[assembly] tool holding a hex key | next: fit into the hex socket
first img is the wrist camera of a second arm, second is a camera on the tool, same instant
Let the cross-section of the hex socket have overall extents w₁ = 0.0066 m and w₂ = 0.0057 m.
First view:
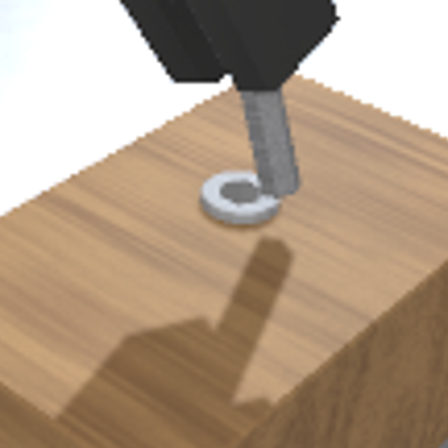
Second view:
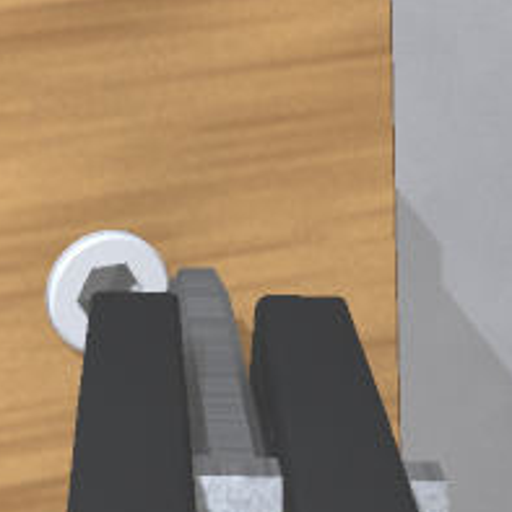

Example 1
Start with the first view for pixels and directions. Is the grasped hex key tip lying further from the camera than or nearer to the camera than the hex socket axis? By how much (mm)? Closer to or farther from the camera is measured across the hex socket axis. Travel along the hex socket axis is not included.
nearer, 3.9 mm
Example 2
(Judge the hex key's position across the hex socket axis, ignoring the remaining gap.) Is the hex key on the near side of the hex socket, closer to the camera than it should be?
Yes
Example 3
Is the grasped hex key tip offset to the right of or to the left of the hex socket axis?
right
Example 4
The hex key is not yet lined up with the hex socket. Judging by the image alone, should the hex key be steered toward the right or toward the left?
Toward the left
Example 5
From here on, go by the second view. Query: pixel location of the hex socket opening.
(111, 296)
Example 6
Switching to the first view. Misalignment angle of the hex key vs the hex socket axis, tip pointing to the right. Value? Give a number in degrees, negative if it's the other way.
15
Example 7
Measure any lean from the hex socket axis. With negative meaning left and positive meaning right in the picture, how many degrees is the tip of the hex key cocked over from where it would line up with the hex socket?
15°
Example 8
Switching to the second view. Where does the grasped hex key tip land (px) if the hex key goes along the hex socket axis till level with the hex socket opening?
(182, 282)
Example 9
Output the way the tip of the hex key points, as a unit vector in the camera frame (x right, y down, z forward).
[0.02, -0.18, 0.98]
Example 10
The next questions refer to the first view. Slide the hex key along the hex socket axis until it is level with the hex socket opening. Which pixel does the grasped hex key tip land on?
(280, 210)
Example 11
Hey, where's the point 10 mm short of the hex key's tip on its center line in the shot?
(268, 125)
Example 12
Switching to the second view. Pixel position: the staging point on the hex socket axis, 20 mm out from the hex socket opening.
(191, 373)
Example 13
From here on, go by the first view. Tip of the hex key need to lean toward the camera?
No
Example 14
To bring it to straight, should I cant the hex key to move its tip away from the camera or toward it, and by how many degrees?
Tip away from the camera, 11°
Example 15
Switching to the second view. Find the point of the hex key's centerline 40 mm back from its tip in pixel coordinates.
(232, 493)
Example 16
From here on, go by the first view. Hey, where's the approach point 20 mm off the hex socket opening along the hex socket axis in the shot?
(248, 72)
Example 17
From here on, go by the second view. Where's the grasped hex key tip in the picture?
(196, 293)
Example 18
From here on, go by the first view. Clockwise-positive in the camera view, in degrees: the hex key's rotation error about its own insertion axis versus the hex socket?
4°
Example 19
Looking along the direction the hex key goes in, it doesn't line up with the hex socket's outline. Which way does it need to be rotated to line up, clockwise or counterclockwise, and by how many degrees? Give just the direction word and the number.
counterclockwise 4
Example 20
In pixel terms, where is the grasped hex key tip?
(281, 191)
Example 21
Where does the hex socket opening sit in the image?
(240, 191)
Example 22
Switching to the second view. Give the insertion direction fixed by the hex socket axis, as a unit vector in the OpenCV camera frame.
[-0.30, -0.15, 0.94]
